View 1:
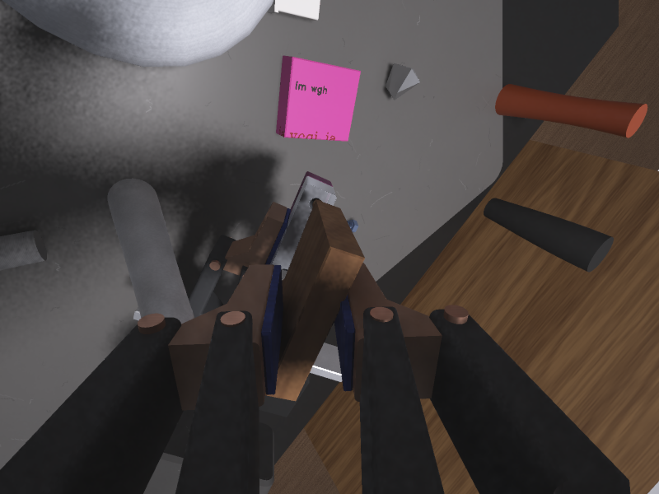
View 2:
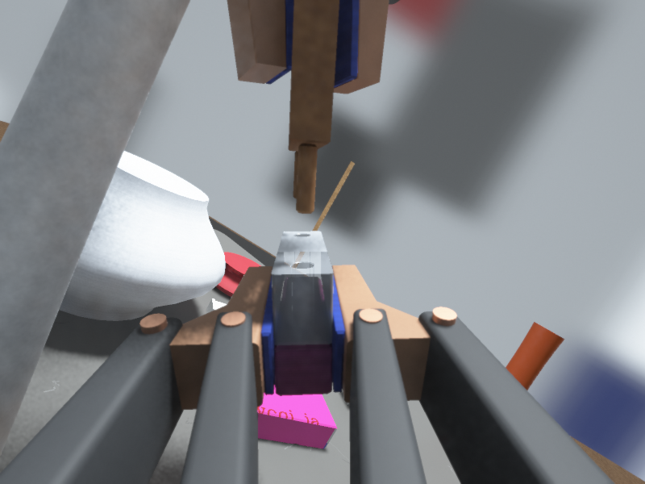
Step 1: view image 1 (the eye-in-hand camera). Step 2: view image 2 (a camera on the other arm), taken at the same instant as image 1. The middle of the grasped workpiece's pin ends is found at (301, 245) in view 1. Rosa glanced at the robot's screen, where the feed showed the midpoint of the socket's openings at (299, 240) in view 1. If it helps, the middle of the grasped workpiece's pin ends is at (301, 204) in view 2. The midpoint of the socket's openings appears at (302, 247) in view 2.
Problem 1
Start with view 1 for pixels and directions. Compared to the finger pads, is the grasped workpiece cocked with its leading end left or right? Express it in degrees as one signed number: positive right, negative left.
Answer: -3

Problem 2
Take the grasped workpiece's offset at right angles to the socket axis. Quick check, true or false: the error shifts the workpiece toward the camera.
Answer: True

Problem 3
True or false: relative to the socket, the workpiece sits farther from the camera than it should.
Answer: False

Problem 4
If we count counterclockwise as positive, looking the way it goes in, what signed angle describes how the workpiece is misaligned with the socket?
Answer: 3°

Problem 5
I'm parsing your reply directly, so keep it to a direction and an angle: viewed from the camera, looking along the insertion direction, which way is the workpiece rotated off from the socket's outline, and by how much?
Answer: counterclockwise 3°

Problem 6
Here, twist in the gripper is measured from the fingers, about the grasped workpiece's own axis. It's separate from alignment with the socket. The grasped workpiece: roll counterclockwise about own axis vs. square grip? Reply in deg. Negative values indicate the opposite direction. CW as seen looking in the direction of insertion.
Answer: -22

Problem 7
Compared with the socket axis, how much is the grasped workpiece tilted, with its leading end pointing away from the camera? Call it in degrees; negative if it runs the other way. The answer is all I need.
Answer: -1

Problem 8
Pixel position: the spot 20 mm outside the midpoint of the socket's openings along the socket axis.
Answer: (298, 261)

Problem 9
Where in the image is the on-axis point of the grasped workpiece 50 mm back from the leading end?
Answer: (310, 328)

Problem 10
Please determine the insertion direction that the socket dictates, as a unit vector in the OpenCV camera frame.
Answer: [-0.07, -0.38, 0.92]

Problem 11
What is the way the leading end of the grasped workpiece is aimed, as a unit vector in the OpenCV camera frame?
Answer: [-0.12, -0.40, 0.91]

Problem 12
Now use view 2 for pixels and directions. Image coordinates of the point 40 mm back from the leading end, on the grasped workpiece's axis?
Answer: (309, 43)

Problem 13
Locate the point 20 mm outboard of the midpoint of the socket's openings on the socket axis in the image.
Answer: (301, 172)

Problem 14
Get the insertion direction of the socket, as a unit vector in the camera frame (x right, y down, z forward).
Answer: [0.00, 0.98, 0.22]

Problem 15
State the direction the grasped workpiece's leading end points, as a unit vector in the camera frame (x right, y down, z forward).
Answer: [-0.06, 0.97, 0.22]

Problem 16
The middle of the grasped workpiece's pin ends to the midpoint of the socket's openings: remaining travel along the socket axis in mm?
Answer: 11.4 mm

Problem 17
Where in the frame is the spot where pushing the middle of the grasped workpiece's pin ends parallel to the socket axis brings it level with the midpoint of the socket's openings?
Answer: (302, 244)

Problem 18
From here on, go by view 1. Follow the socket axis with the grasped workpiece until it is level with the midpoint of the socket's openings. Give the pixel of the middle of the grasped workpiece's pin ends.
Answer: (302, 234)

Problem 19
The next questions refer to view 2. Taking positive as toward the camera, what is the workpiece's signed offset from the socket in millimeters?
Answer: -3.0 mm

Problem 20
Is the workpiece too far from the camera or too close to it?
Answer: Too far from the camera, by 3.0 mm.

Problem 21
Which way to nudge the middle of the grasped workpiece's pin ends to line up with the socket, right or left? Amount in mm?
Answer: Right, 0.1 mm
